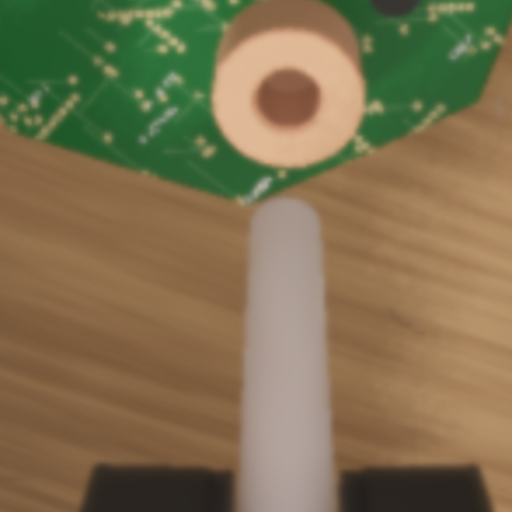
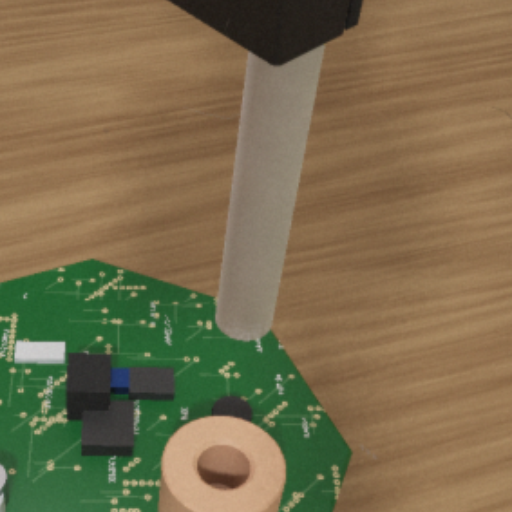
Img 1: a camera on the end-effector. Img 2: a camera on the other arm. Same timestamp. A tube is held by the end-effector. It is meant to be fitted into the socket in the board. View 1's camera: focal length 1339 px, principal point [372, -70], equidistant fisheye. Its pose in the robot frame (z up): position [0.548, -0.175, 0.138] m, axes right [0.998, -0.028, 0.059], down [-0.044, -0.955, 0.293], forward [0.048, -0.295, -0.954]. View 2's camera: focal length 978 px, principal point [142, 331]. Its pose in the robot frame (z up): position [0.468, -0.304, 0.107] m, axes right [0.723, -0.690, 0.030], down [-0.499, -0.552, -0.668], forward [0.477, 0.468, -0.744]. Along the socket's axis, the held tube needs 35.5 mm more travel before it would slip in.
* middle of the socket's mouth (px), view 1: [288, 100]
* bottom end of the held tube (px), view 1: [285, 228]
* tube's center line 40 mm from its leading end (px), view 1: [286, 456]
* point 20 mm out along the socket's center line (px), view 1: [289, 167]
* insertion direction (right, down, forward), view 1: [-0.06, -0.29, 0.95]
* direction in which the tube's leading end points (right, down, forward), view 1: [-0.06, -0.29, 0.95]
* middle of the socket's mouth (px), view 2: [224, 464]
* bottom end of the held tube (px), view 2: [243, 319]
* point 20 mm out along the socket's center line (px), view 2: [236, 388]
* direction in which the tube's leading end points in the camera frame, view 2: [-0.03, 0.67, 0.74]
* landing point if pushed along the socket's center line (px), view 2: [221, 464]
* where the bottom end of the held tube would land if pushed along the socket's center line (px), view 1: [285, 98]
